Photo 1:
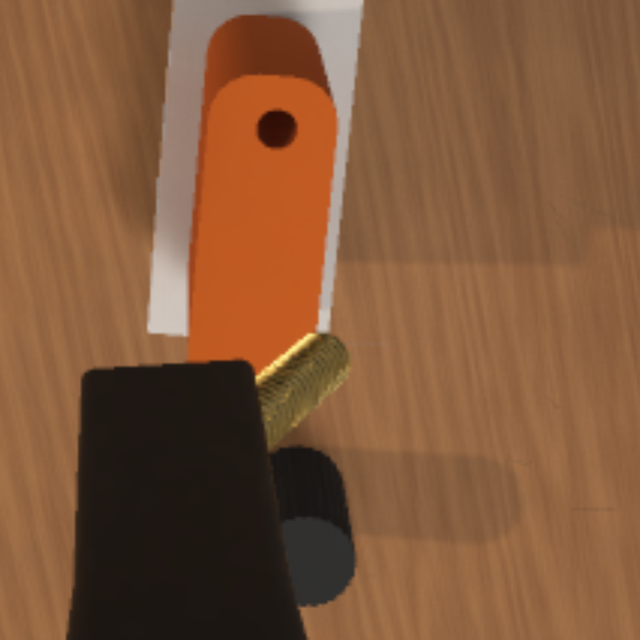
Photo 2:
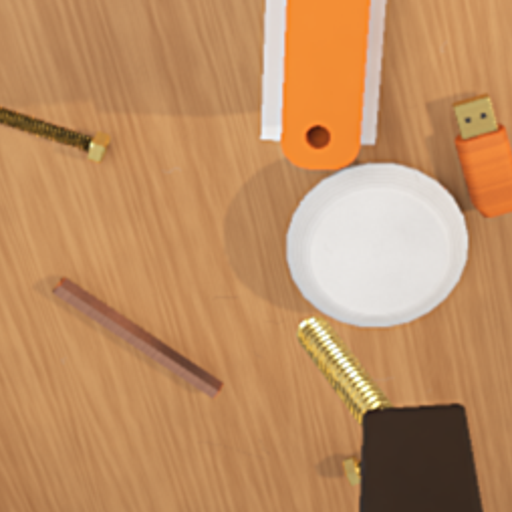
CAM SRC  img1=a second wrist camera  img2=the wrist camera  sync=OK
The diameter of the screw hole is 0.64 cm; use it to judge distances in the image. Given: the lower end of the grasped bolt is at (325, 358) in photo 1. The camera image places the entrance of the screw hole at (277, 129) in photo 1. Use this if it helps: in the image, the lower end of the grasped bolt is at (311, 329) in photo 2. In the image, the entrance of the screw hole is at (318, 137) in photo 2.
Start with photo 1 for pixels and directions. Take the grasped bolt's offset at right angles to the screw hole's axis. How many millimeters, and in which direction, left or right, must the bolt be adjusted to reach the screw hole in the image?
1.4 mm, left
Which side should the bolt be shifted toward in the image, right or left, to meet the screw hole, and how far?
Left, 1.4 mm
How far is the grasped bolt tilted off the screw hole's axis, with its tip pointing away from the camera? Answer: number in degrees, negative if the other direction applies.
10.6
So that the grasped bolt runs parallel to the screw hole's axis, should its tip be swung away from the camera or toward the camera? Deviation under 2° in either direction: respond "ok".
Toward
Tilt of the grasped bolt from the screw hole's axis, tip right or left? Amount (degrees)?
Right, 23.7°
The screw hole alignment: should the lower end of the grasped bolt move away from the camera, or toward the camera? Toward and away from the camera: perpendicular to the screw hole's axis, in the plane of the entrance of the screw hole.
Away
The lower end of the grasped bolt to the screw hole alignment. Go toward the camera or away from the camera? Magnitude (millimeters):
Away, 3.2 mm
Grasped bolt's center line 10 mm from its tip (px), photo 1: (289, 389)
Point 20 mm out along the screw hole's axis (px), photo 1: (283, 173)
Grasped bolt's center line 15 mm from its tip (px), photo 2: (351, 381)
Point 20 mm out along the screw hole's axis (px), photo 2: (317, 167)
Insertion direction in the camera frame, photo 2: [-0.06, -0.35, 0.94]
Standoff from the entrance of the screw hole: 85.2 mm
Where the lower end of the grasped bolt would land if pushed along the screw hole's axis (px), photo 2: (315, 150)
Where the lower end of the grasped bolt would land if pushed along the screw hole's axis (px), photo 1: (282, 108)
